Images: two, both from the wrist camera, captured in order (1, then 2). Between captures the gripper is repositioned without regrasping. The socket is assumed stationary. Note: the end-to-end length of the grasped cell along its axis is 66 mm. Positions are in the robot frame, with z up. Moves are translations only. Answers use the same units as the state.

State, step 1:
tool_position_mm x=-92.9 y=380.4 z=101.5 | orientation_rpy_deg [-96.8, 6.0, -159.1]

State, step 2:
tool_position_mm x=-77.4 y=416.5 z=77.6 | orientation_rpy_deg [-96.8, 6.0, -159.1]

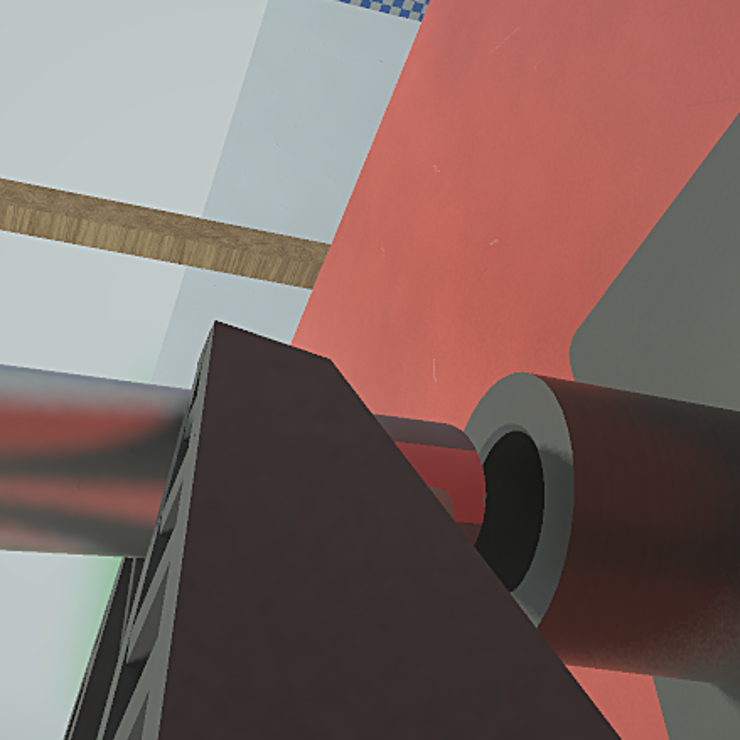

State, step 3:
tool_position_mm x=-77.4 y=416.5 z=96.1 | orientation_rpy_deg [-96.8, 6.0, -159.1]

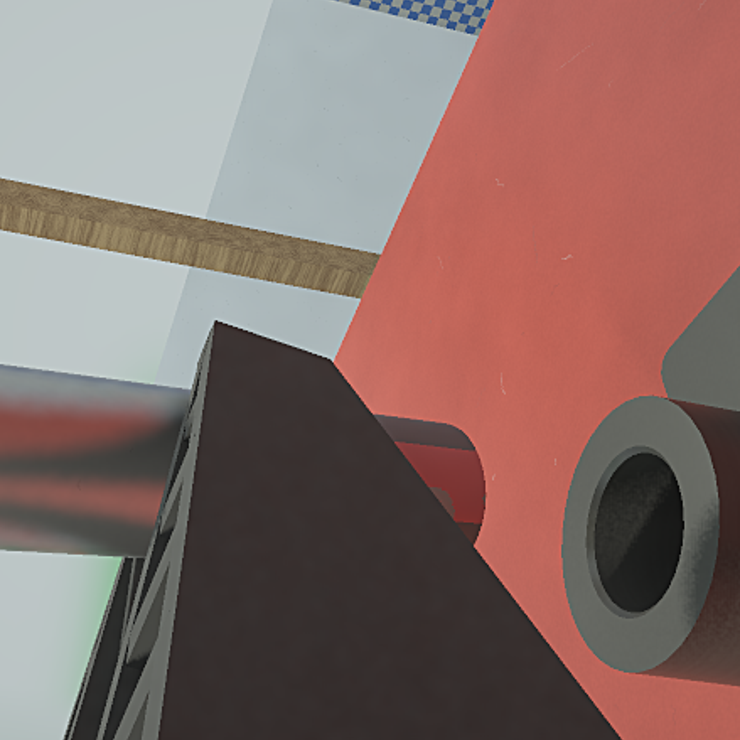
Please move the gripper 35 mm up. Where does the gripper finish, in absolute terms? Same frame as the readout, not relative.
x=-77.4 y=416.5 z=131.1
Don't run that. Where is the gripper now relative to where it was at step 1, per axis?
x=15.5 y=36.1 z=-5.4
